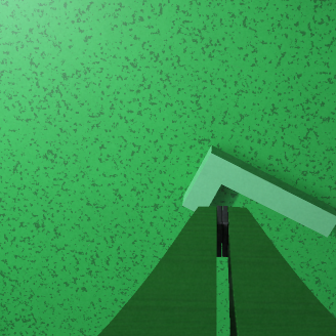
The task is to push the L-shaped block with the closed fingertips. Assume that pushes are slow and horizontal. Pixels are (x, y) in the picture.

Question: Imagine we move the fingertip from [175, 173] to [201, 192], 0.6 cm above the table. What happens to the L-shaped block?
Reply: It slides, and turns counterclockwise by about 10° (seen from above).
